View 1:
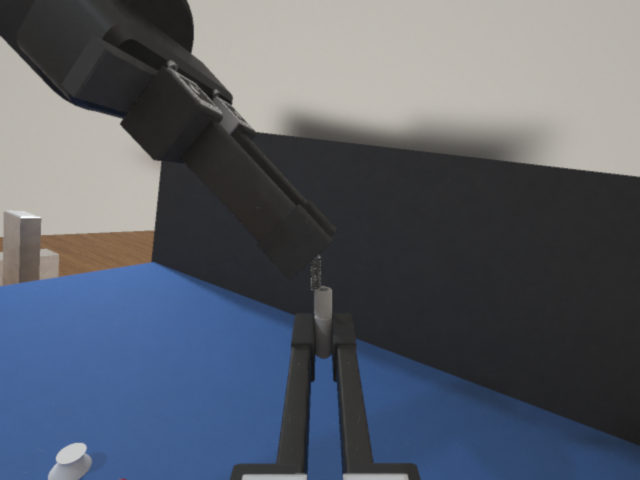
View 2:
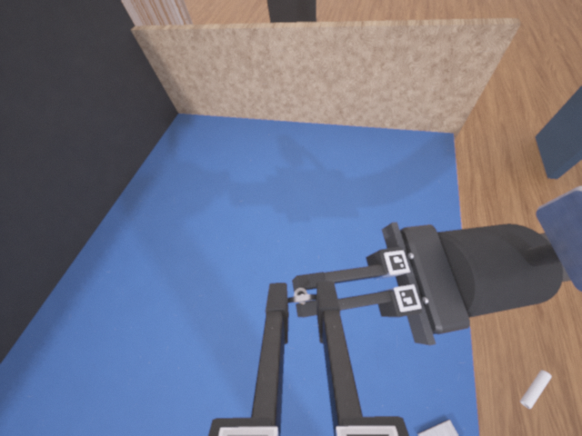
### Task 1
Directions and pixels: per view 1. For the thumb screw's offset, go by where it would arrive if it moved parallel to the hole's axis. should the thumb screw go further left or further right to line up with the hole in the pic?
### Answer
further right

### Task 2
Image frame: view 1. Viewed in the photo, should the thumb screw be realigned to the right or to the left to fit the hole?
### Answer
Right
